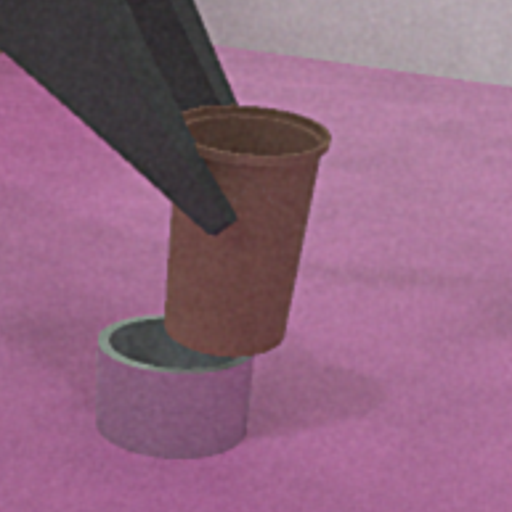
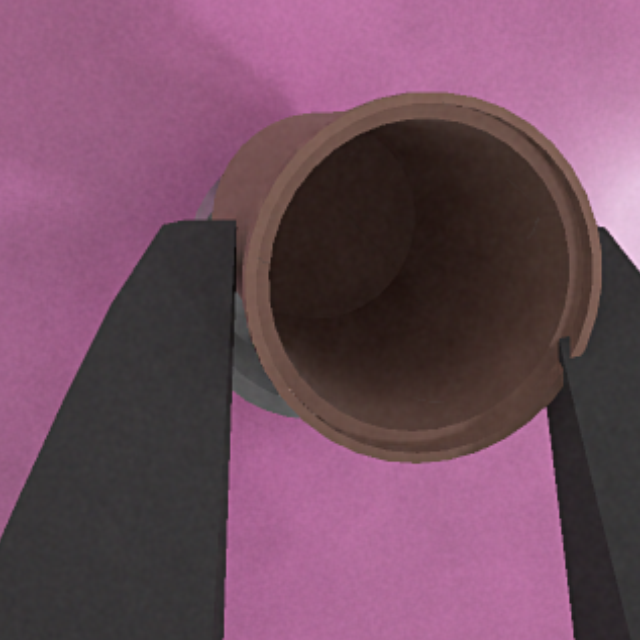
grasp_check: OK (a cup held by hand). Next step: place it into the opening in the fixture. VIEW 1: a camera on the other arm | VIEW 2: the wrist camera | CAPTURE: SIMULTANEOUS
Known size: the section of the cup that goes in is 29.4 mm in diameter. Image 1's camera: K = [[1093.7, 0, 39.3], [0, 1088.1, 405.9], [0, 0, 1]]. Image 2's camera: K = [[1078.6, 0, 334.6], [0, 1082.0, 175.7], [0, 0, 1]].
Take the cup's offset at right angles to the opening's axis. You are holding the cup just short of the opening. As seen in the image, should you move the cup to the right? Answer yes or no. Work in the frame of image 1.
No
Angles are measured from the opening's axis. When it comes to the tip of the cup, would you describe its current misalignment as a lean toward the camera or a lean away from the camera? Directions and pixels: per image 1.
Away
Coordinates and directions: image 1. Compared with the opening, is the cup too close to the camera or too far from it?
Too close
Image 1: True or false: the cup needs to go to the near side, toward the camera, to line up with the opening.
False
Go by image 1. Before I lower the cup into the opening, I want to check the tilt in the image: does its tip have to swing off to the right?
Yes
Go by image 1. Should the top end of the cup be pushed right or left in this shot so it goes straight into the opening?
Left.
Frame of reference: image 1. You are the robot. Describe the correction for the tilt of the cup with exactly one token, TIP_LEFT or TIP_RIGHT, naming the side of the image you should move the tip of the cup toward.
TIP_RIGHT
